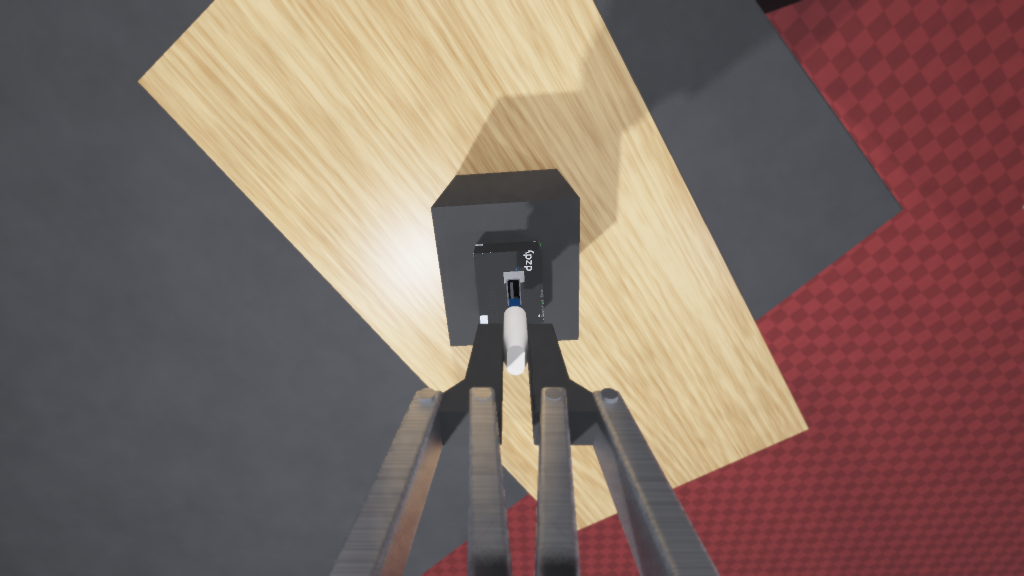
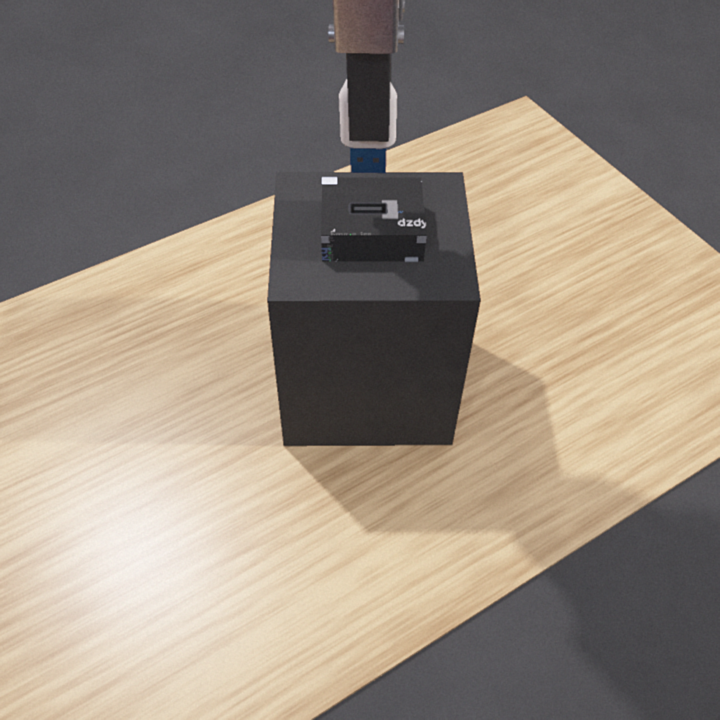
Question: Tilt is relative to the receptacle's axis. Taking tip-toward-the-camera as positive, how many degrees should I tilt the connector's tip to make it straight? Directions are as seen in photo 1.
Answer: -1.6 degrees
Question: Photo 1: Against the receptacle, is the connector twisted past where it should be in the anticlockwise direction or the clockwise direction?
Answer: clockwise
